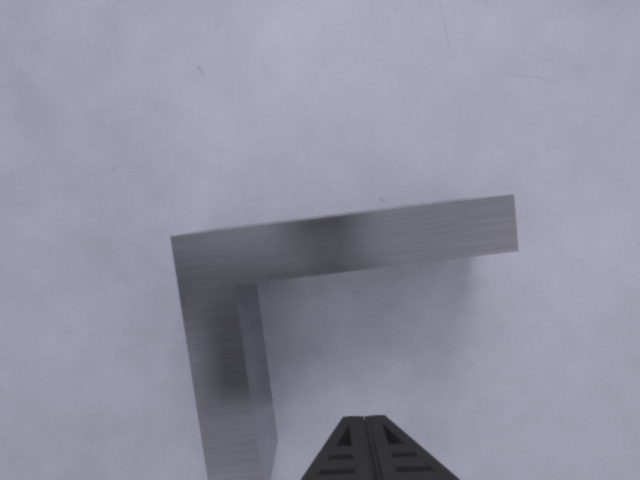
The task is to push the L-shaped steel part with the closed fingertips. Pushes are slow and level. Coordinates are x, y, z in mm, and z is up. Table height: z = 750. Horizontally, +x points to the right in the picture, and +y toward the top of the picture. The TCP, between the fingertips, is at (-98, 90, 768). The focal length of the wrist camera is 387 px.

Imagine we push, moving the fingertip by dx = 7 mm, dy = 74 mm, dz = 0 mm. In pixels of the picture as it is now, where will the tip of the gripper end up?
(392, 180)

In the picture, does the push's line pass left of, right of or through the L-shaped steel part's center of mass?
Right of it

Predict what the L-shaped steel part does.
It slides, and turns counterclockwise by about 15° (seen from above).
